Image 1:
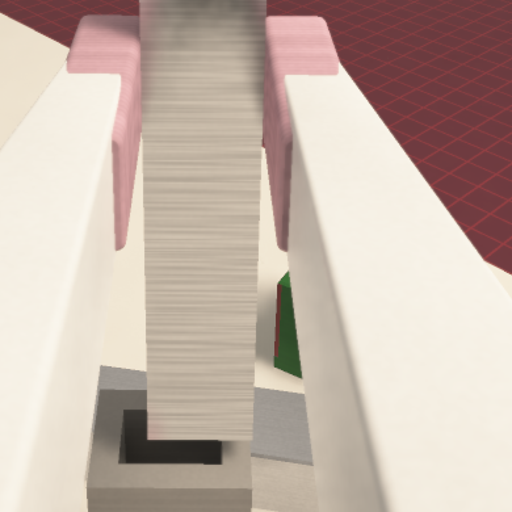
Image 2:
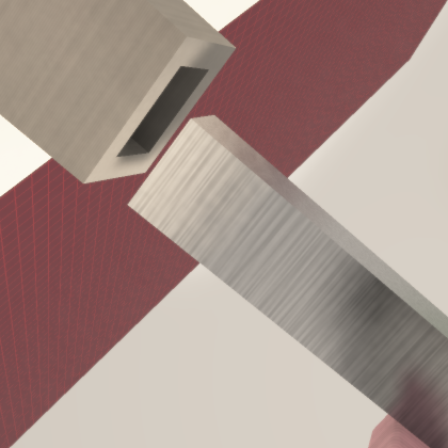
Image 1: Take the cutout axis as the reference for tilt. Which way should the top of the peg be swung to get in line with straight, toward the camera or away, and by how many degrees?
Toward the camera, 3°

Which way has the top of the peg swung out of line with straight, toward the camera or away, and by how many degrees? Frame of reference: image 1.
Away from the camera, 3°

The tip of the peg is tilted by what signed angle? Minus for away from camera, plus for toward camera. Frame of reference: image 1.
+3°

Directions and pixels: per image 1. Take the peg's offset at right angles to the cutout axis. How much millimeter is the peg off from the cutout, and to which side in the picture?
5 mm to the right

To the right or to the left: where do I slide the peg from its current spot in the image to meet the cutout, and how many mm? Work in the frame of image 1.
To the left, 5 mm
